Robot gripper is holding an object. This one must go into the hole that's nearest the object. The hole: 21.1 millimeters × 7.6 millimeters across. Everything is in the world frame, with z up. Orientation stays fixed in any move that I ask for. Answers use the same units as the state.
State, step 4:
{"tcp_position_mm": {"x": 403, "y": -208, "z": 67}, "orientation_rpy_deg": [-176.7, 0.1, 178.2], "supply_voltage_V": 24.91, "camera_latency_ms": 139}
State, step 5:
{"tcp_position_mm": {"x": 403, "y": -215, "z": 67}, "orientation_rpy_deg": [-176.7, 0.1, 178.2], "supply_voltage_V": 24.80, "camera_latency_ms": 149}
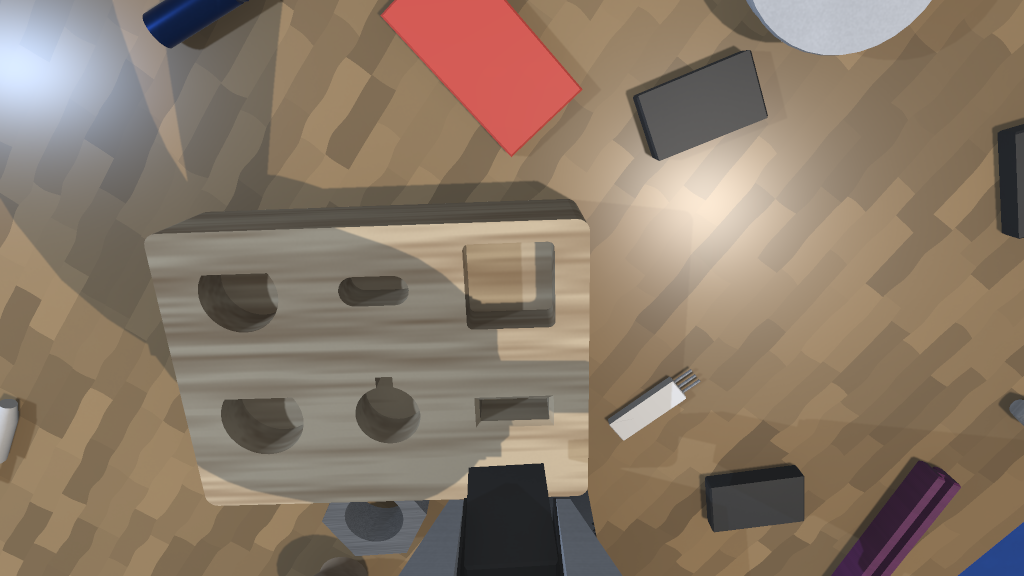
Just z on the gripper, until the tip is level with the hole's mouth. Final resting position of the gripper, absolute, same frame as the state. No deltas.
{"x": 403, "y": -215, "z": 45}
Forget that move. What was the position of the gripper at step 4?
{"x": 403, "y": -208, "z": 67}
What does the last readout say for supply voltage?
24.80 V
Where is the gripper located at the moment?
{"x": 403, "y": -215, "z": 67}
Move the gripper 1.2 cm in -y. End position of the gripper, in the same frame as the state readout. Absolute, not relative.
{"x": 403, "y": -227, "z": 67}
